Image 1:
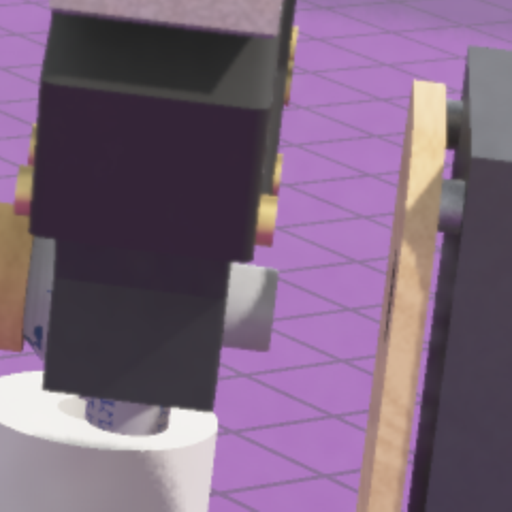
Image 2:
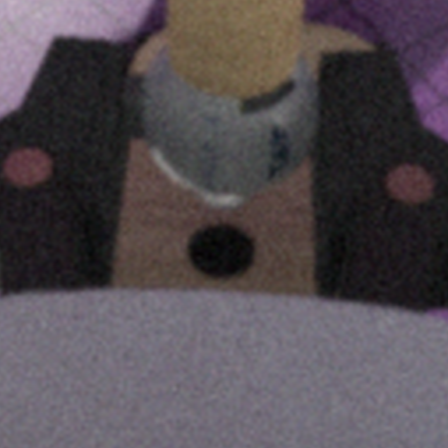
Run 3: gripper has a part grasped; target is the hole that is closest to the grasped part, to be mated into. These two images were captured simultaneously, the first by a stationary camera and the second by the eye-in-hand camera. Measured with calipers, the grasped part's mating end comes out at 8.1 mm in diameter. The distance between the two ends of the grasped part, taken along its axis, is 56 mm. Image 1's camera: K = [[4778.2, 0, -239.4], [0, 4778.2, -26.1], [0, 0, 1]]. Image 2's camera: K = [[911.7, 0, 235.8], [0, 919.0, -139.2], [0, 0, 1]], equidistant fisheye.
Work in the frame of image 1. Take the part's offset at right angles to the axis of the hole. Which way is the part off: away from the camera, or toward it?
away

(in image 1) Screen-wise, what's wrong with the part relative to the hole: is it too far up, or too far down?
It's too far down on the screen.
